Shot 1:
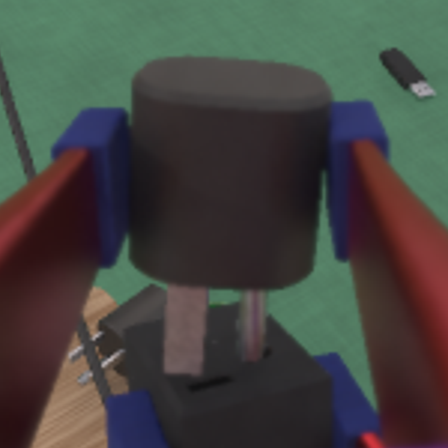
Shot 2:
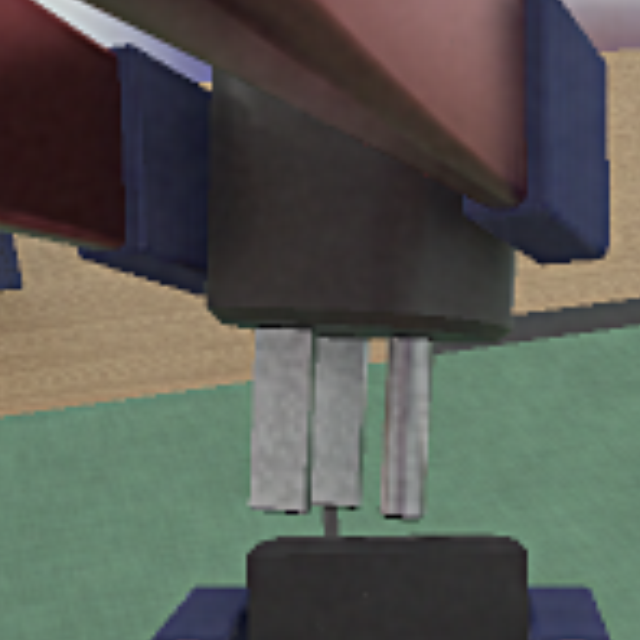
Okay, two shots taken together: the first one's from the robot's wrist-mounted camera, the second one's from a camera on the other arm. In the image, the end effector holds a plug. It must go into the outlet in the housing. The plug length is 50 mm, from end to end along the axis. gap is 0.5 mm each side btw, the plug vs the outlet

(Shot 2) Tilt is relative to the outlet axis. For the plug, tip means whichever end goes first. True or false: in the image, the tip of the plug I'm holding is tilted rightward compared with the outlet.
False
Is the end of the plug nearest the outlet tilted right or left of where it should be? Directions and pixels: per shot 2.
left
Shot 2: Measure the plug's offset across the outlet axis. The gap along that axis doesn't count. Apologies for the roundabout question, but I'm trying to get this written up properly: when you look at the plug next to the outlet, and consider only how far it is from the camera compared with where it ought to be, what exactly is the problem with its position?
It's too close to the camera
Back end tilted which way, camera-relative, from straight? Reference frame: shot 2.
Toward the camera.
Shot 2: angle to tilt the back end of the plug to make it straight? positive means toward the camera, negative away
-5°
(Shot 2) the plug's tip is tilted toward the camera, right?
no
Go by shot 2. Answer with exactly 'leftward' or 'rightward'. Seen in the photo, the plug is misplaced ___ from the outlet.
leftward
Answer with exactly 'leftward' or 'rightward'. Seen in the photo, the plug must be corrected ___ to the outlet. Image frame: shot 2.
rightward
